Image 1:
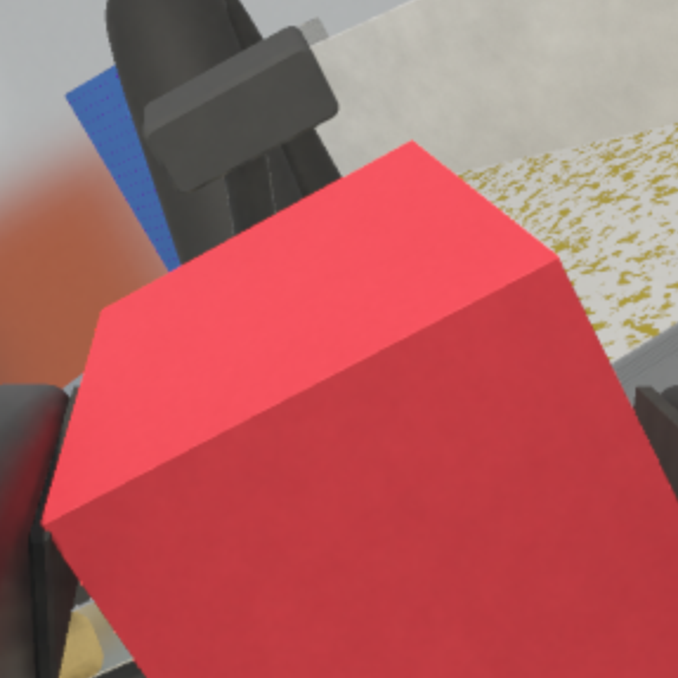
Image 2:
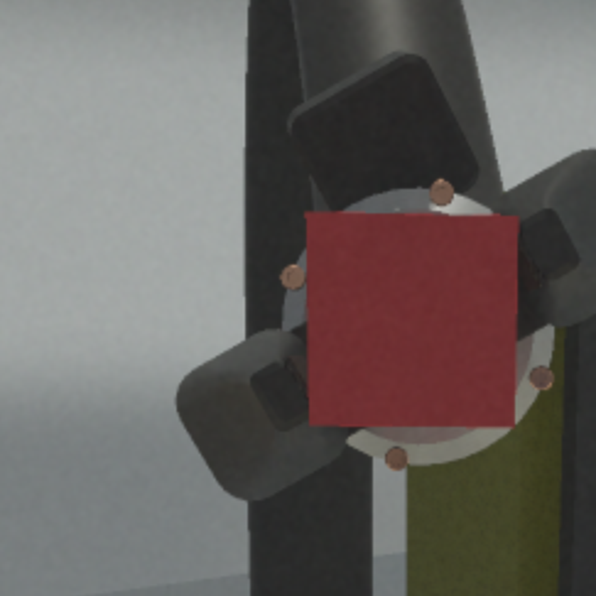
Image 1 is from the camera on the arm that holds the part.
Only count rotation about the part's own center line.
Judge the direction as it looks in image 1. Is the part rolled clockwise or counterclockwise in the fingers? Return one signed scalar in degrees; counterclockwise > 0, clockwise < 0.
30

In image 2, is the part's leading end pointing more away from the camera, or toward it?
toward

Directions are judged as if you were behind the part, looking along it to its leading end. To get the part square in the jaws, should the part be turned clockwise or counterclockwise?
clockwise
